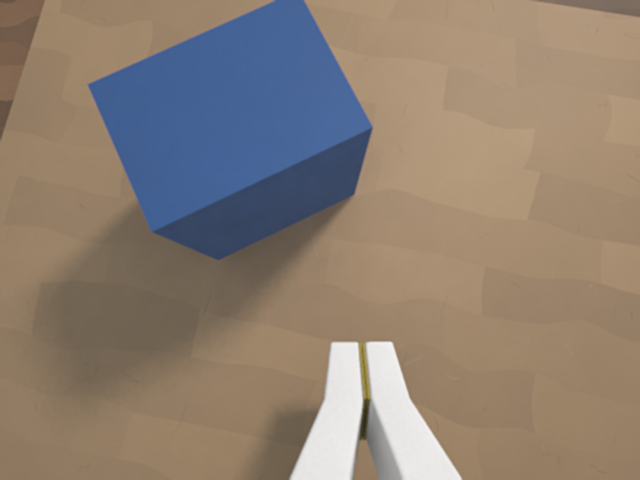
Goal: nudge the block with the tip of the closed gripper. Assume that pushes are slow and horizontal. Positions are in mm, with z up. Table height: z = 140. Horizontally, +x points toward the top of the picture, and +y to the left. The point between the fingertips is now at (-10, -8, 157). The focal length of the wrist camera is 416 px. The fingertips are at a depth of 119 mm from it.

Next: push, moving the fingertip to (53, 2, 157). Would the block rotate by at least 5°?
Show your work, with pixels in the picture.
The push goes from (359, 365) to (323, 154).
In the picture, it goes mostly up.
The center of mass is at (250, 151). Projected to the push's height, it's at (256, 164).
The push's line passes right of the center of mass.
Pushing up, right of the center of mass, turns it counterclockwise.
Answer: Yes
